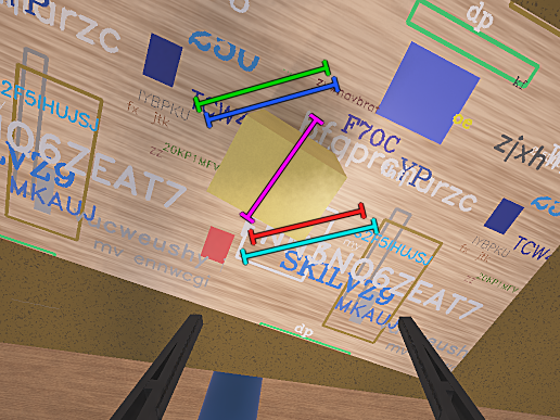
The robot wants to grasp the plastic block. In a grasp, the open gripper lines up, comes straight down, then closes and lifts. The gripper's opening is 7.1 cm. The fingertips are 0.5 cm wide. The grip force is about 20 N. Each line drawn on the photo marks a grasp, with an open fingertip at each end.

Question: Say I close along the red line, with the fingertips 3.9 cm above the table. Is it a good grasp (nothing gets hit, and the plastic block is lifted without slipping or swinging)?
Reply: No
